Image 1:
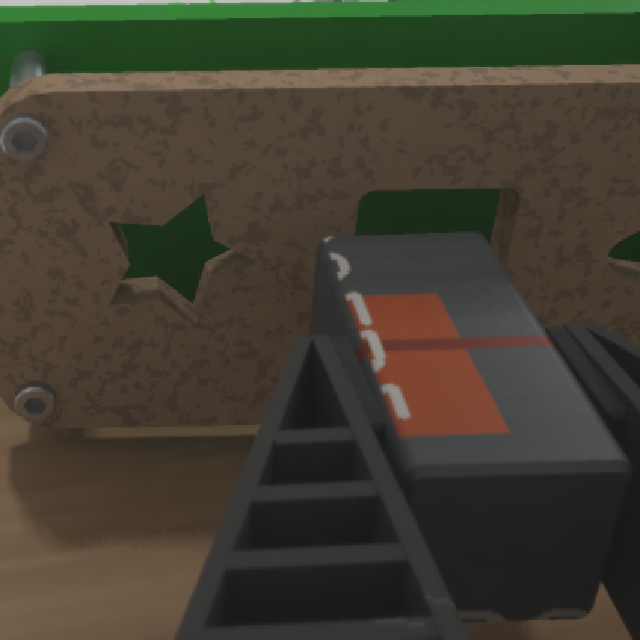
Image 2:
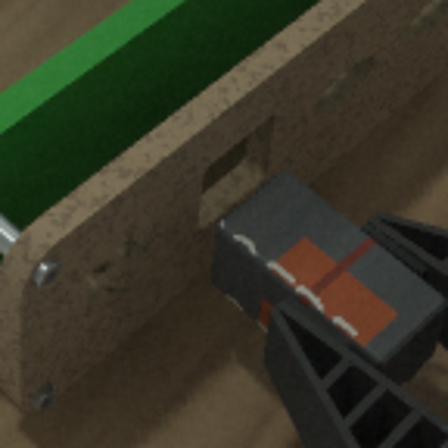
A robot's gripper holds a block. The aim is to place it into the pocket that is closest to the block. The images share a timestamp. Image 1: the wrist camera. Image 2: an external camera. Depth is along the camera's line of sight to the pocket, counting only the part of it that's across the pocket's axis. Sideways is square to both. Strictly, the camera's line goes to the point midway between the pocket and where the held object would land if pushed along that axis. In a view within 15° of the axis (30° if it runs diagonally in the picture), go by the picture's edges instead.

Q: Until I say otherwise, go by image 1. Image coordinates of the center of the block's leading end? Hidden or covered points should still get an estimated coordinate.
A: [391, 301]
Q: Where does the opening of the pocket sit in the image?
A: [429, 259]
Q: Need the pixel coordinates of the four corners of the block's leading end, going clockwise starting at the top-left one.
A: [322, 238], [478, 234], [456, 359], [311, 363]
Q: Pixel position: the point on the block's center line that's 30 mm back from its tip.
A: [470, 475]
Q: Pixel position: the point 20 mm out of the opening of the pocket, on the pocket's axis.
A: [483, 351]
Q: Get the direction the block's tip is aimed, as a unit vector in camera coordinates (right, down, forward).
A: [0.00, -0.50, 0.87]
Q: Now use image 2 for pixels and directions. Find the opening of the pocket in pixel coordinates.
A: [236, 173]
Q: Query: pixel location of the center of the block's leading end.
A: [246, 224]
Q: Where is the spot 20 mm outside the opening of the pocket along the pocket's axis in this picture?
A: [314, 236]
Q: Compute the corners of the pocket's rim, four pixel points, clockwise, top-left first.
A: [204, 169], [275, 112], [266, 177], [197, 234]
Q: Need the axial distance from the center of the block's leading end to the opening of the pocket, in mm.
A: 9.4 mm
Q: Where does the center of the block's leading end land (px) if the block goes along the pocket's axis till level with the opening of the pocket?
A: [210, 195]
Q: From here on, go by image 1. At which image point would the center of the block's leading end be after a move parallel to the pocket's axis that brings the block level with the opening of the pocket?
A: [372, 260]
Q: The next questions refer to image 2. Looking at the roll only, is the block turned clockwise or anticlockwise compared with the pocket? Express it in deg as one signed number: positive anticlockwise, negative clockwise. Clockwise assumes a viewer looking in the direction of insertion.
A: 1.5
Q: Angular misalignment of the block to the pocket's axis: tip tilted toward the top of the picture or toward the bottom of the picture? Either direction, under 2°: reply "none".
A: none
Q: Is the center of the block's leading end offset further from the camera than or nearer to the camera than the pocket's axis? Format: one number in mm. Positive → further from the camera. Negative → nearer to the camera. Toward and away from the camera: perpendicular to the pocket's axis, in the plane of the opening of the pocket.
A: -3.8
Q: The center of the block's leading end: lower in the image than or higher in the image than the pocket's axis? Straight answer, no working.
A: lower
